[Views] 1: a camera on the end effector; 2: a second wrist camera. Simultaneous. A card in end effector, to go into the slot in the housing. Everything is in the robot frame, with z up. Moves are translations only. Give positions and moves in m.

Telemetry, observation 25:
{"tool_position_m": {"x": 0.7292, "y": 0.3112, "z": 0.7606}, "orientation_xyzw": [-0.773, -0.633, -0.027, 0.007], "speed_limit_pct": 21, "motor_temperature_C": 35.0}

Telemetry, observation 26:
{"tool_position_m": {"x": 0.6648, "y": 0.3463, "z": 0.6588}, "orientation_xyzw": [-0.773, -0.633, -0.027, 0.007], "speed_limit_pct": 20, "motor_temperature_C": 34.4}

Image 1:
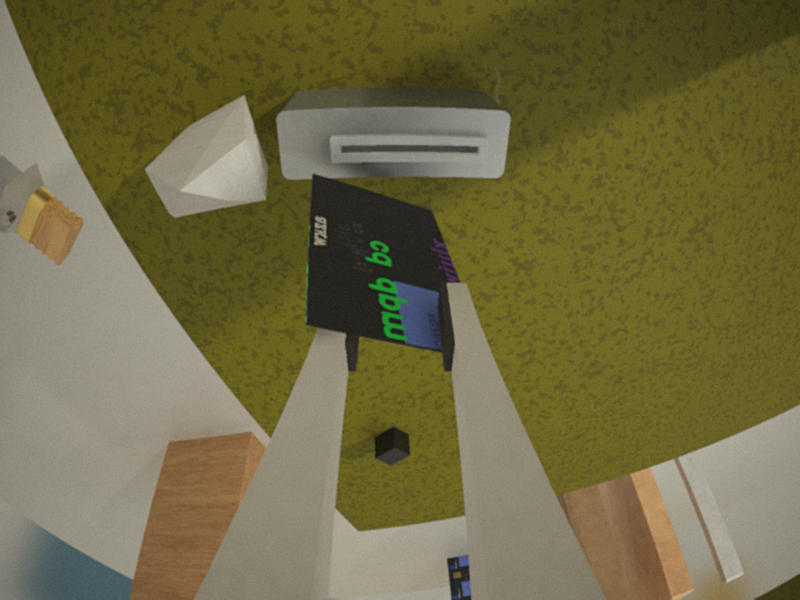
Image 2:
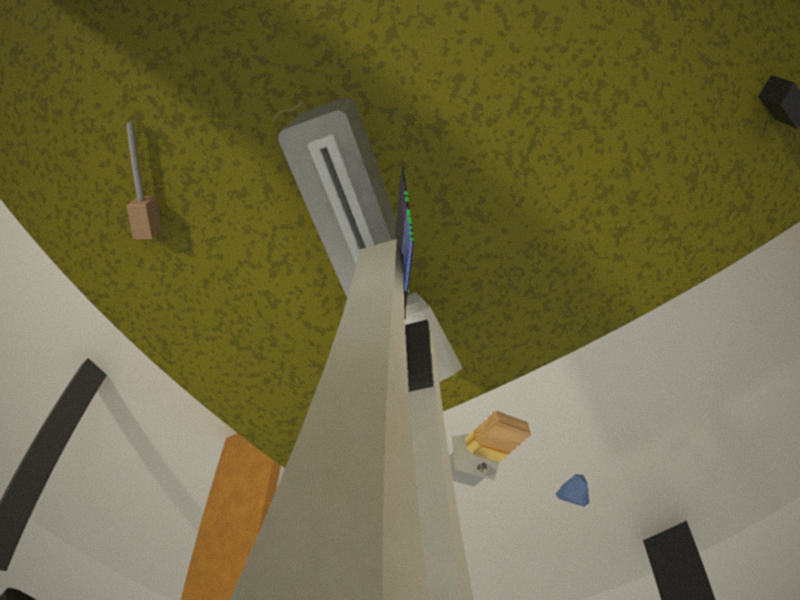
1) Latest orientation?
[-0.773, -0.633, -0.027, 0.007]
